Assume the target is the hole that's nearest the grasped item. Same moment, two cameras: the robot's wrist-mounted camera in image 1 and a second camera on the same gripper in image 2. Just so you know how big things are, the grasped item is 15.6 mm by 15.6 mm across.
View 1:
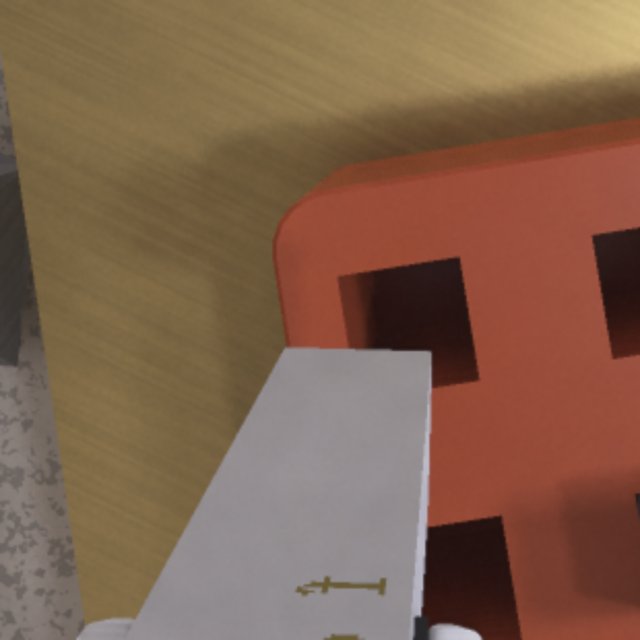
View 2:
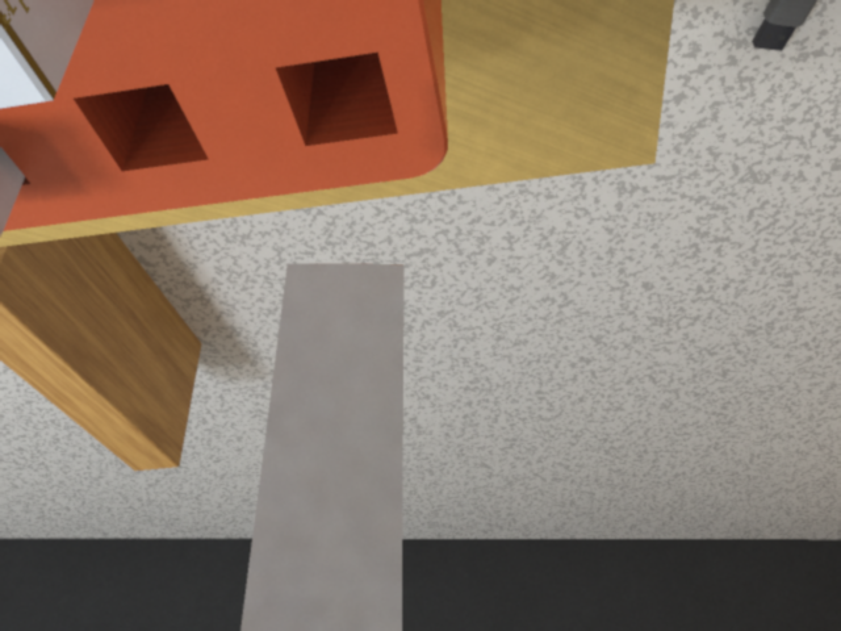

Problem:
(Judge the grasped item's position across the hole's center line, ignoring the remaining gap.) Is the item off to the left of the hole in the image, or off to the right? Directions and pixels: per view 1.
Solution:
It's off to the left.

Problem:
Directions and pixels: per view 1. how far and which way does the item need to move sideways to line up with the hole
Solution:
3.6 mm right

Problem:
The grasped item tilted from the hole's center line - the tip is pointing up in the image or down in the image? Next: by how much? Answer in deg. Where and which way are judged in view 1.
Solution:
Up, 1.4°

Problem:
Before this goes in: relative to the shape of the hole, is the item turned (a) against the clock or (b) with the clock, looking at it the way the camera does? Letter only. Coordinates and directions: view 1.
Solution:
b

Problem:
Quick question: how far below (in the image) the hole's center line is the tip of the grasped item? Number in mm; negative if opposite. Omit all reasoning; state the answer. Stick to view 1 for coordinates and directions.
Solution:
+0.7

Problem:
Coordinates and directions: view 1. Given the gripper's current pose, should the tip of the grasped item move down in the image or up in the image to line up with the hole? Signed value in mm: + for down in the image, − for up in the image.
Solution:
-0.7

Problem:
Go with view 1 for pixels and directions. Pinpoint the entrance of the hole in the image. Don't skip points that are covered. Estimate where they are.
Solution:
[408, 328]

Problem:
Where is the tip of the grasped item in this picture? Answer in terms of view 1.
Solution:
[357, 421]

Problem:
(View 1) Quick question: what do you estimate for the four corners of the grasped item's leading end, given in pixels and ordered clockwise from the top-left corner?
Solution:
[291, 352], [425, 355], [422, 491], [288, 487]

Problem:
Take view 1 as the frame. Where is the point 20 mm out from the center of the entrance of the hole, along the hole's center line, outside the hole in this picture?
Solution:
[401, 362]

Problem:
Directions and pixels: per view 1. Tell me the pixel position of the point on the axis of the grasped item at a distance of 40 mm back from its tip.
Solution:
[313, 591]

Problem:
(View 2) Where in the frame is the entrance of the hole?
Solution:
[339, 102]

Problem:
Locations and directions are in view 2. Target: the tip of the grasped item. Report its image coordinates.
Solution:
[349, 296]

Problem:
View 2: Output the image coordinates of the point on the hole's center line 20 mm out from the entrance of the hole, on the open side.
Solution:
[333, 183]

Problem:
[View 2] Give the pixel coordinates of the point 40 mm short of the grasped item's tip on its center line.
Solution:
[332, 578]

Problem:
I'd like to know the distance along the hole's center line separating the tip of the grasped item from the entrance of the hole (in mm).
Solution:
43.3 mm

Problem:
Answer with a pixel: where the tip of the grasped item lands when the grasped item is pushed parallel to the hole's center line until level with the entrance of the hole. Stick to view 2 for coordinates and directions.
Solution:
[359, 98]

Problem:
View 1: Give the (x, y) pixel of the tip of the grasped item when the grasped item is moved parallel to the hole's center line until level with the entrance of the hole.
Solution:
[383, 333]

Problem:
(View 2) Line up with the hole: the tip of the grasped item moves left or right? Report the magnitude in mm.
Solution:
Left, 3.4 mm

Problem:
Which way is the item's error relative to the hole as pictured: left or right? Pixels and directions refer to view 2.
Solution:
Right

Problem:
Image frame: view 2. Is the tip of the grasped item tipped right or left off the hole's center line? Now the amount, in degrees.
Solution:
Right, 0.4°

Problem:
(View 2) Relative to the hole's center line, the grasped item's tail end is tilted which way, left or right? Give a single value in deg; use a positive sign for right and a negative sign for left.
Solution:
-0.4
